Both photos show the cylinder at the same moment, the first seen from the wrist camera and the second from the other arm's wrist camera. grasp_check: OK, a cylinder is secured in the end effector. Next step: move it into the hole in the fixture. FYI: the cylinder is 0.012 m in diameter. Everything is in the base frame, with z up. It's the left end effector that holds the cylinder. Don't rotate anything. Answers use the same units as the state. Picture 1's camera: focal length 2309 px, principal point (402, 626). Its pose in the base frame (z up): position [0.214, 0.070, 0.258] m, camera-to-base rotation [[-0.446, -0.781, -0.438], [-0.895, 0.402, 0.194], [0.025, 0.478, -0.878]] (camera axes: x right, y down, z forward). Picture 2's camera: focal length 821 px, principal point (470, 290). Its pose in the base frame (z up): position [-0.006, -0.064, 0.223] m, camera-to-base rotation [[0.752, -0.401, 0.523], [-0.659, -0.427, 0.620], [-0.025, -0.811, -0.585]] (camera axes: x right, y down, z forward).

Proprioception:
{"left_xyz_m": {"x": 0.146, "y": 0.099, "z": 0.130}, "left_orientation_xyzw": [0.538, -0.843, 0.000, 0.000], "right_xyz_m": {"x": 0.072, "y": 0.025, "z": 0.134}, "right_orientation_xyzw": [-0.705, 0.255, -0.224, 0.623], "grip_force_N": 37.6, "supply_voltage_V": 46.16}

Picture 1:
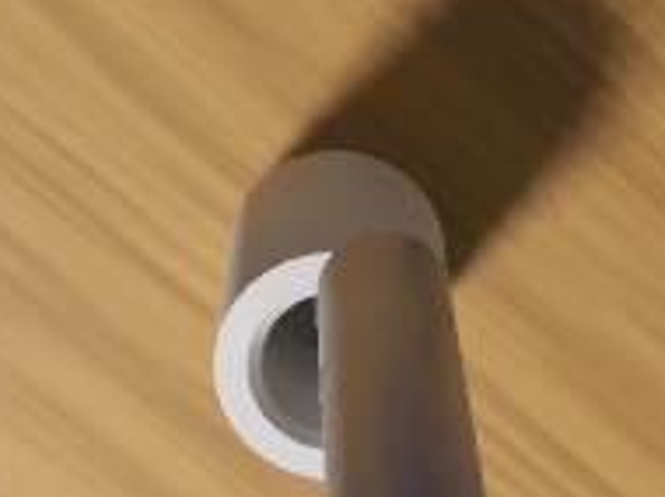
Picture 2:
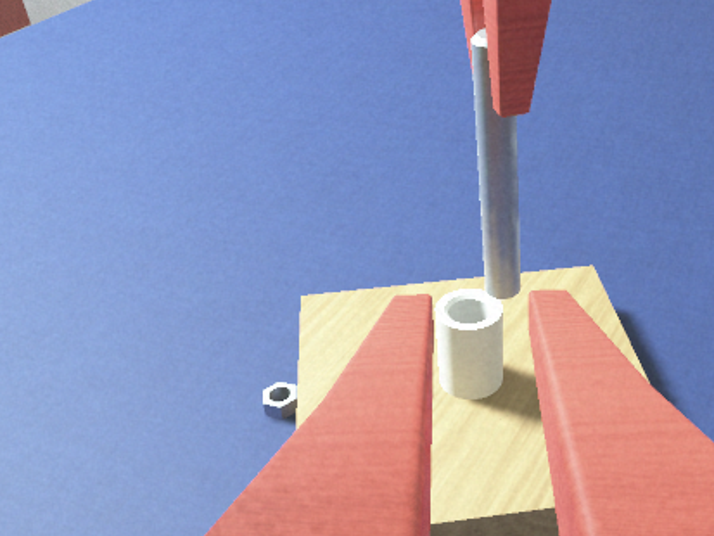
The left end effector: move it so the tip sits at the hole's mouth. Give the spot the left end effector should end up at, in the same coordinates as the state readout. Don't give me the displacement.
{"x": 0.138, "y": 0.108, "z": 0.122}
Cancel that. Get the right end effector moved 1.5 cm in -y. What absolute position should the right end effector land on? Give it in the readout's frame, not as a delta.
{"x": 0.072, "y": 0.010, "z": 0.134}
